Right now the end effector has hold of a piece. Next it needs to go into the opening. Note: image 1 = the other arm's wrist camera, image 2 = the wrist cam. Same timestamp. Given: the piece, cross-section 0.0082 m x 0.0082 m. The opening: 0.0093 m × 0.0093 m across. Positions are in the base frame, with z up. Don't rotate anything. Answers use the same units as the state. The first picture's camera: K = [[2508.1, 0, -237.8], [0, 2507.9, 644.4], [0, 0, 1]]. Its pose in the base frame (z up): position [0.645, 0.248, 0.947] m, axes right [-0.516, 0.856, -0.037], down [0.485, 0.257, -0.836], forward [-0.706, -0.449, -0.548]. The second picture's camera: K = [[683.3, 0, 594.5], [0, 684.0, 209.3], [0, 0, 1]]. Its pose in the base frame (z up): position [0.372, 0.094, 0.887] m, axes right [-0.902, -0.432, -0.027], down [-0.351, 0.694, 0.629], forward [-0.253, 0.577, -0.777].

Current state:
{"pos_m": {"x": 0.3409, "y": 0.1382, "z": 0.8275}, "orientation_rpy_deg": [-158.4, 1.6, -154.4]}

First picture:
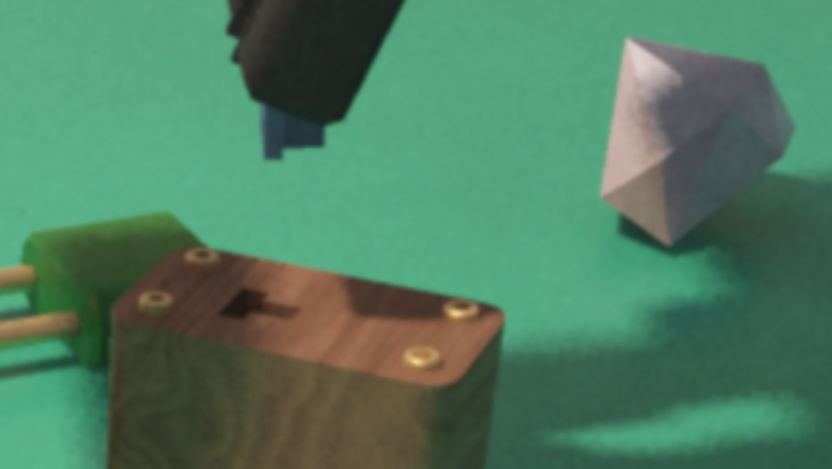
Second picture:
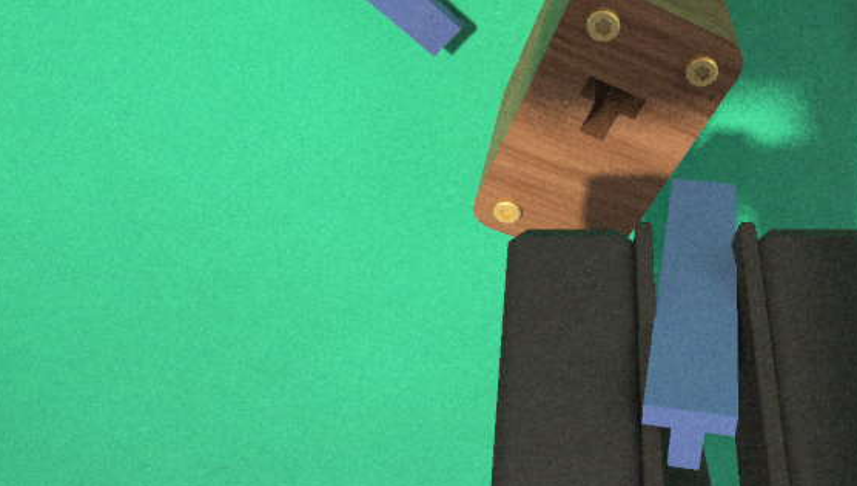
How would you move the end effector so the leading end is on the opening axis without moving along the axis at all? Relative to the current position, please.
{"x": 0.0135, "y": 0.0025, "z": 0.0000}
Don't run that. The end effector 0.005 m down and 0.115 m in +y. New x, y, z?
{"x": 0.3409, "y": 0.2532, "z": 0.8225}
